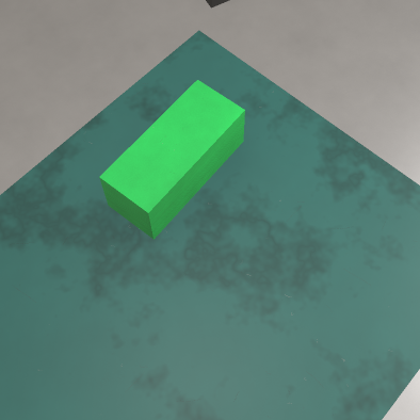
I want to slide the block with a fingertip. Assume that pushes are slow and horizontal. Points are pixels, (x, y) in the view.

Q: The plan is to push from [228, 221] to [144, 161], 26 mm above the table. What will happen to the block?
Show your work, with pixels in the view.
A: In the view, it goes mostly left.
The center of mass is at [176, 158].
The push's line passes below the center of mass.
Pushing left, below the center of mass, turns it clockwise.
Answer: It slides, and turns clockwise by about 45° (seen from above).
